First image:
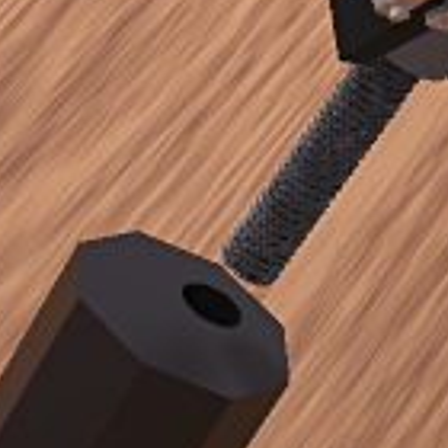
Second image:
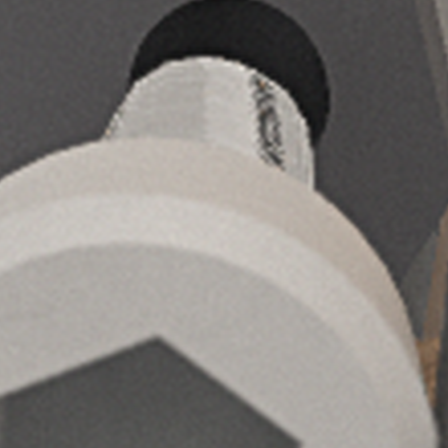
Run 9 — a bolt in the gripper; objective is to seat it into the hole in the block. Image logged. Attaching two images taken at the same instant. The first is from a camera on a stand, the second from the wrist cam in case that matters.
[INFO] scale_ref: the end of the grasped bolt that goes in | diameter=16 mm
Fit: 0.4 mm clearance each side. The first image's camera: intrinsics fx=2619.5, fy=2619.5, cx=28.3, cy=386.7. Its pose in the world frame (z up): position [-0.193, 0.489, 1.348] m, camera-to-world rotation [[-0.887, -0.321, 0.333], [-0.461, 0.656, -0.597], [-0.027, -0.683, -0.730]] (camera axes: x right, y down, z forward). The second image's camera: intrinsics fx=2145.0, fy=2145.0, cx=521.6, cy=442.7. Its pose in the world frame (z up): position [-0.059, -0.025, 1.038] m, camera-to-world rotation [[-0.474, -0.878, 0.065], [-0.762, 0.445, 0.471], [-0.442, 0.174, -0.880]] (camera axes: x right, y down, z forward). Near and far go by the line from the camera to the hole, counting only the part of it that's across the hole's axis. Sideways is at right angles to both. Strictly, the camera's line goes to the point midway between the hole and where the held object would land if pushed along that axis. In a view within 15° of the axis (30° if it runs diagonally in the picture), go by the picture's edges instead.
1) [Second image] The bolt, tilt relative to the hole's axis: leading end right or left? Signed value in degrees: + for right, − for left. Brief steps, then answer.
Leading end at (209, 157)
50 mm back along its center line: (177, 307)
If it were straight, that would be at (116, 299)
The difference has a component of 60.2 px right
At about 18.18 px/mm, that's 60.2 / 18.18 = 3.3 mm
Its back end leans asin(3.3 / 50) = 4° that way, so its leading end points left
So: -4

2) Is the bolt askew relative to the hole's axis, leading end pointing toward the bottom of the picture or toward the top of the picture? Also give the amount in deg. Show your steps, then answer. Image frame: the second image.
Leading end at (209, 157)
50 mm back along its center line: (177, 307)
If it were straight, that would be at (116, 299)
The difference has a component of 9.0 px toward the bottom of the picture
At about 17.7 px/mm, that's 9.0 / 17.7 = 0.5 mm
Its back end leans asin(0.5 / 50) = 1° that way, so its leading end points toward the top of the picture
So: Up, 1°

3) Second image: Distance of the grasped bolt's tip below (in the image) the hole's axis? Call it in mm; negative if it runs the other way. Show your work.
Leading end at (209, 157), hole at (229, 96)
Gap along the axis ≈ 15.1 mm
Pushed straight in, it lands at (227, 129)
Its miss has a component of 33.2 px toward the bottom of the picture
Scale that way ≈ 11.93 px/mm
Offset = 33.2 / 11.93 = 2.8 mm
So: 2.8
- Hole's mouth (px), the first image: (212, 305)
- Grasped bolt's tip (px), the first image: (246, 266)
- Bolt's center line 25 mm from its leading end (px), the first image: (301, 189)
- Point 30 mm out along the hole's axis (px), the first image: (270, 213)
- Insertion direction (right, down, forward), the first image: [-0.43, 0.72, 0.54]
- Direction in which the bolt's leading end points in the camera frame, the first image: [-0.49, 0.72, 0.50]
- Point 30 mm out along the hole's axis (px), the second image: (189, 151)
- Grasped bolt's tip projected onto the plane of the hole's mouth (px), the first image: (217, 312)
